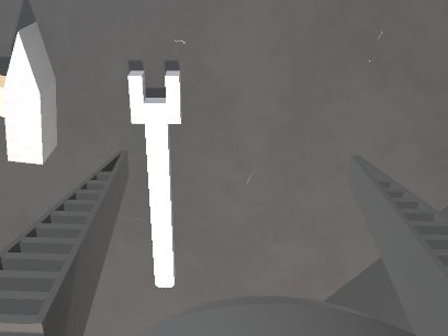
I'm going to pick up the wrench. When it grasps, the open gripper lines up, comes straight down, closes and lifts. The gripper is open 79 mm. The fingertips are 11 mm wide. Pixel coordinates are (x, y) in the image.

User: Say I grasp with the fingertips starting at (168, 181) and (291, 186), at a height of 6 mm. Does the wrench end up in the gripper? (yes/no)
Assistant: no
